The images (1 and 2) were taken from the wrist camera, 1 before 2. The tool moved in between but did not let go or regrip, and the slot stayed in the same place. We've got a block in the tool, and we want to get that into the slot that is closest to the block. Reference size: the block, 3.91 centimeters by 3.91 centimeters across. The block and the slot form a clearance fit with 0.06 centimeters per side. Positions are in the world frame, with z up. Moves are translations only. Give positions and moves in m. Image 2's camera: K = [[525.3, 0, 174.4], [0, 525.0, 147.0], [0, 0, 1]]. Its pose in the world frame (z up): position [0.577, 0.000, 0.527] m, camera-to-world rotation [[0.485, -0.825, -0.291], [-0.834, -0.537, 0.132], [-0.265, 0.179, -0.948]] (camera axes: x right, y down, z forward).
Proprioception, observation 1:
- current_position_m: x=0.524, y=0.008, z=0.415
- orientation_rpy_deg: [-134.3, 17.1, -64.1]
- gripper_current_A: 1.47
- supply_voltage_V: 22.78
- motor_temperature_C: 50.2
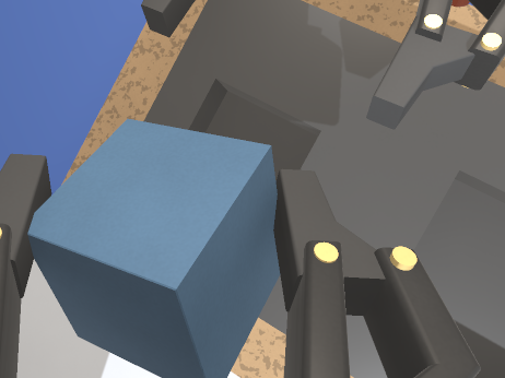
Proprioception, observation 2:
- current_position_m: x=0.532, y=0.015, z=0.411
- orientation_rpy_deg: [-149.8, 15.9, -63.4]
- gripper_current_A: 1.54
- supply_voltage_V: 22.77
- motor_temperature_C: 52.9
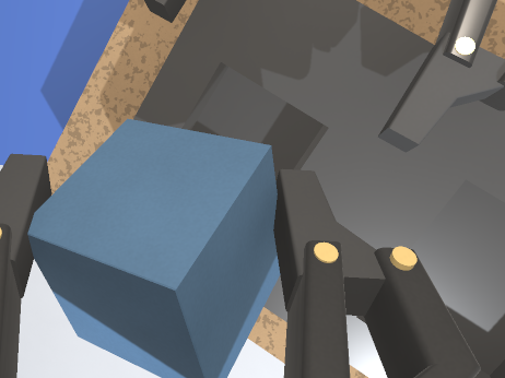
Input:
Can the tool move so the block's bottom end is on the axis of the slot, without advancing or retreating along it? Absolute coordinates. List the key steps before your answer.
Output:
Now at x=0.532, y=0.015, z=0.411
Move by x=0.005, y=0.000, z=0.000
x: 0.532 + 0.005 = 0.537
y: 0.015 + 0.000 = 0.015
z: 0.411 + 0.000 = 0.411
So: x=0.537, y=0.015, z=0.411
